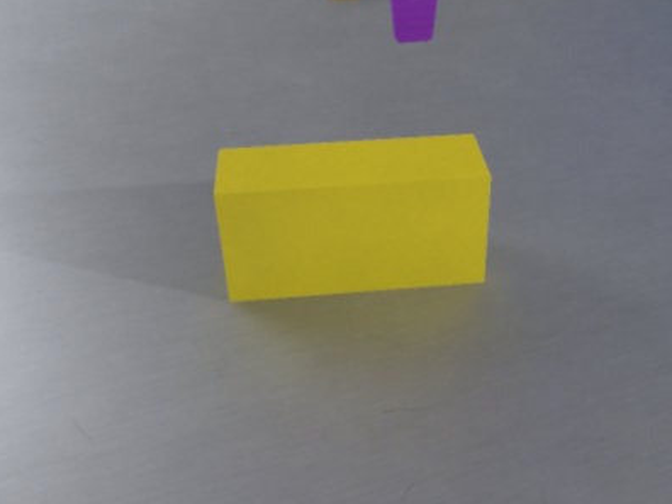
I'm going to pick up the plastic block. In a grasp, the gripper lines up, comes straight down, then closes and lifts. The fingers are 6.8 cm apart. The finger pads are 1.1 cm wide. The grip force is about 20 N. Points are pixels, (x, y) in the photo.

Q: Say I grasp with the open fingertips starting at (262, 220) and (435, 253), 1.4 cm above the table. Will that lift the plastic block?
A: No
